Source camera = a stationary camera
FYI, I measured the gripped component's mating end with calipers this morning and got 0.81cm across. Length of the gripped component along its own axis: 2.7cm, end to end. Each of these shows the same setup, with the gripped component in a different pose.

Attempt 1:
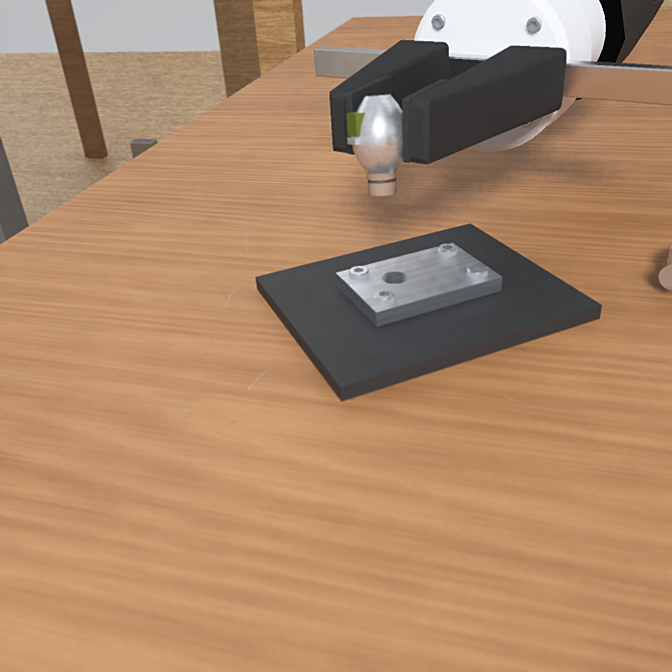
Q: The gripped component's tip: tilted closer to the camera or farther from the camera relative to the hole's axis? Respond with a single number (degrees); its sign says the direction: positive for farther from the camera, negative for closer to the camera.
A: -12
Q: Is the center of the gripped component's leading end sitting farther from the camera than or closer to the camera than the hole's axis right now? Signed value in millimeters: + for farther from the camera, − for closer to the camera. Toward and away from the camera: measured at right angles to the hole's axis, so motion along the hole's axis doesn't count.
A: -5.3
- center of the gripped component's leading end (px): (382, 193)

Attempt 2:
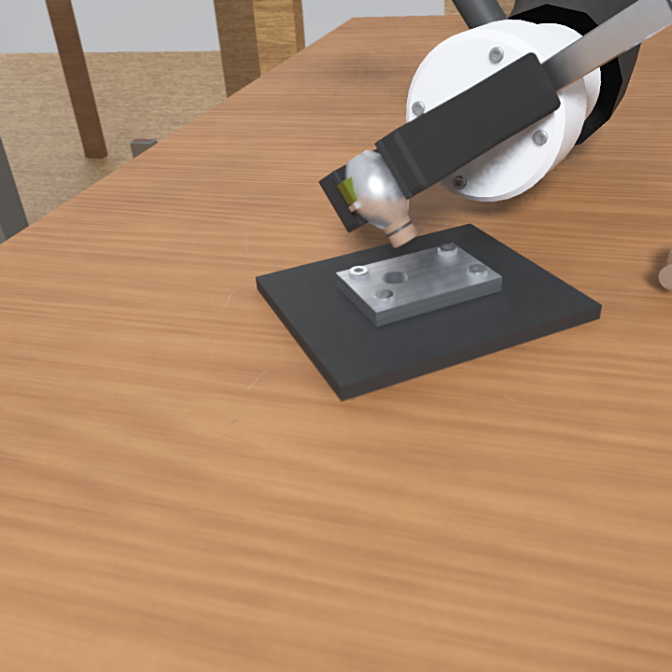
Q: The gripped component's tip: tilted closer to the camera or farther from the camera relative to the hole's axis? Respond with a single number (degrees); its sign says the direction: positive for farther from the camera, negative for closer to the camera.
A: -20
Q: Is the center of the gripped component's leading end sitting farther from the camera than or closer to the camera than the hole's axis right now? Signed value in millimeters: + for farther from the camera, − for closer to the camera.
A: -17.8
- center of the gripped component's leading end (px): (406, 241)

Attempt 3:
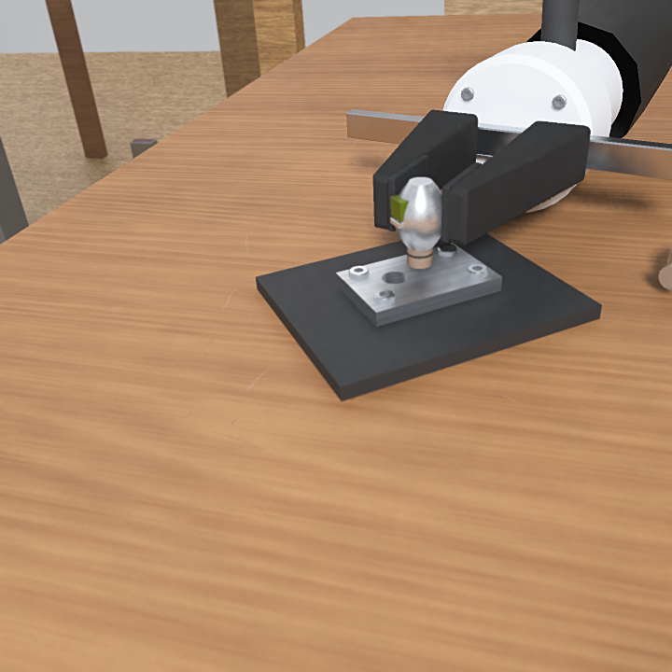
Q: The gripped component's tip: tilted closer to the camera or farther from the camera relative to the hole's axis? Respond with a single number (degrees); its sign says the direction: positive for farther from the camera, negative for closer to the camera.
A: 0
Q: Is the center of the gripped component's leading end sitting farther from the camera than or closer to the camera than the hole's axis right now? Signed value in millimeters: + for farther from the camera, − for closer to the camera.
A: 0.9
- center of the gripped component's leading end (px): (419, 263)

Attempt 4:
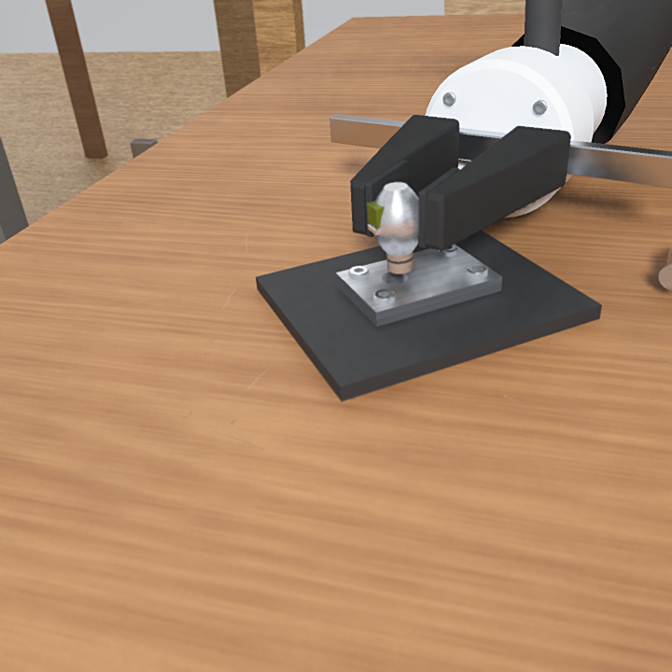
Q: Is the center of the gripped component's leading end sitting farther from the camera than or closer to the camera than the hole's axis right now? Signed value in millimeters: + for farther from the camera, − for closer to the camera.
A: -1.1
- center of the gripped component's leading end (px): (400, 268)

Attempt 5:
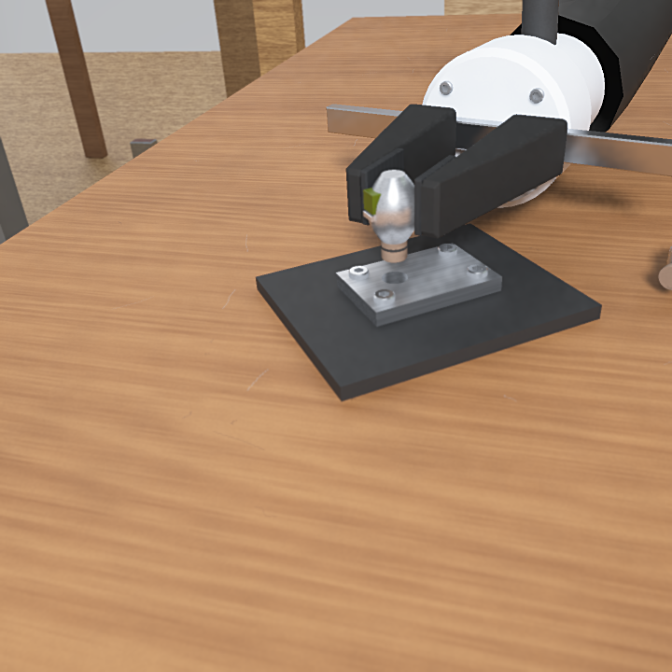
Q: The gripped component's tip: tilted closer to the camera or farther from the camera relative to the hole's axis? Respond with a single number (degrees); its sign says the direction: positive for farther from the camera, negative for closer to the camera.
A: 0
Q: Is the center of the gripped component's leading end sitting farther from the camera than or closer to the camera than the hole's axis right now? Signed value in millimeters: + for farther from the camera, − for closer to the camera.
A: 0.0
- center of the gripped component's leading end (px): (394, 257)

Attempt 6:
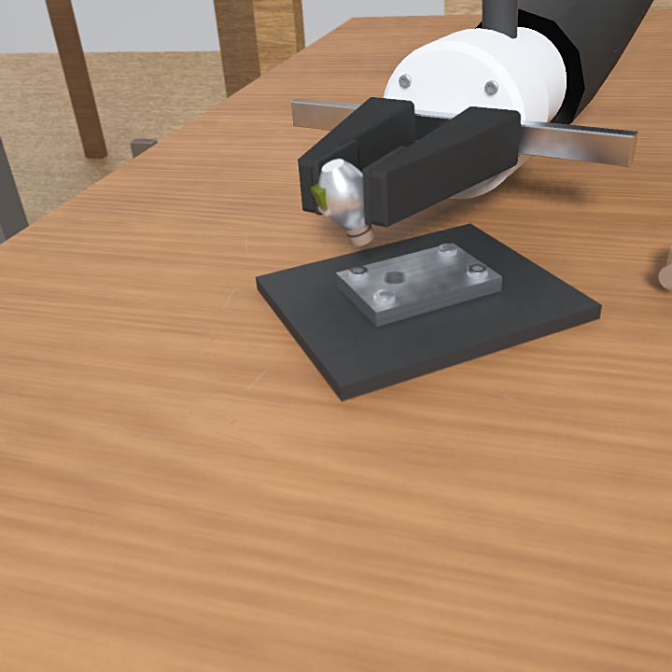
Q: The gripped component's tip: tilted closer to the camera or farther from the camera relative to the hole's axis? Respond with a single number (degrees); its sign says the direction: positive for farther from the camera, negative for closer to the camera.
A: 6
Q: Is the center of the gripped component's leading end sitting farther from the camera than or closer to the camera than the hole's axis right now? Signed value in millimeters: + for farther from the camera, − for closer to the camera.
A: 7.1
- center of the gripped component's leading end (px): (363, 239)

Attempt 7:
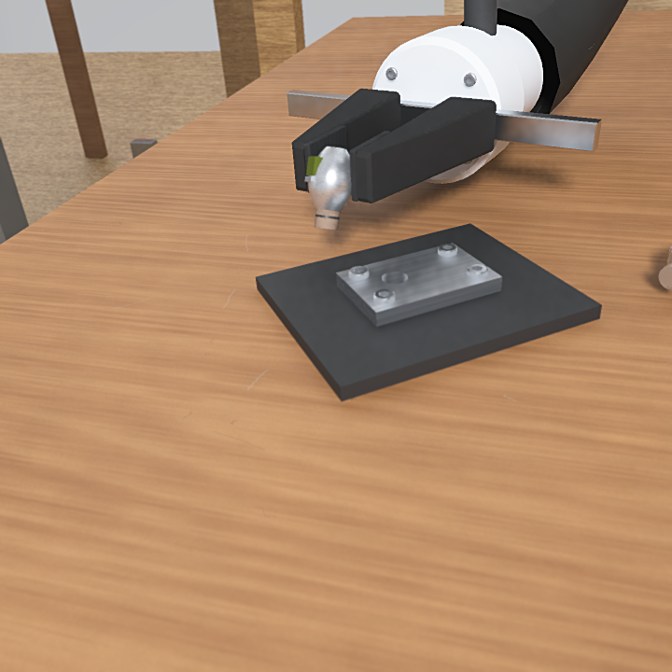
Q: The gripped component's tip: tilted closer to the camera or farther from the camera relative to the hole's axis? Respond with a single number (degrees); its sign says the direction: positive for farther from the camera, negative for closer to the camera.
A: -24
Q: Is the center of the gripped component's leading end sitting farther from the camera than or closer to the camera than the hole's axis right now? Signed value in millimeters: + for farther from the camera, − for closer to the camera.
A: 22.8
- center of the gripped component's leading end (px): (325, 228)

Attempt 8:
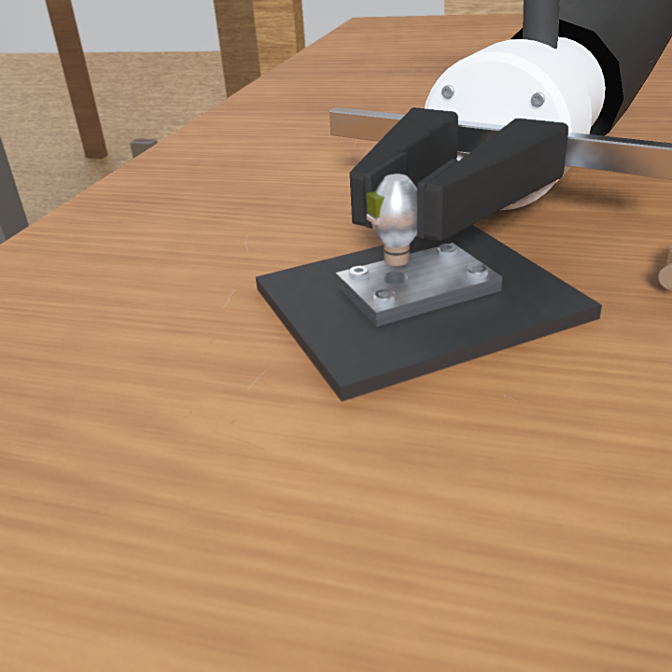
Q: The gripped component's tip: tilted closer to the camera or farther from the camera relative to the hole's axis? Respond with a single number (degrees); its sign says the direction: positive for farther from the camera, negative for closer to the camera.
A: -2
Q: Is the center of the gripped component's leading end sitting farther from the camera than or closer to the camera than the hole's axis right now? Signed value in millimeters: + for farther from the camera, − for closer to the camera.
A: 1.4
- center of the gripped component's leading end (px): (396, 260)
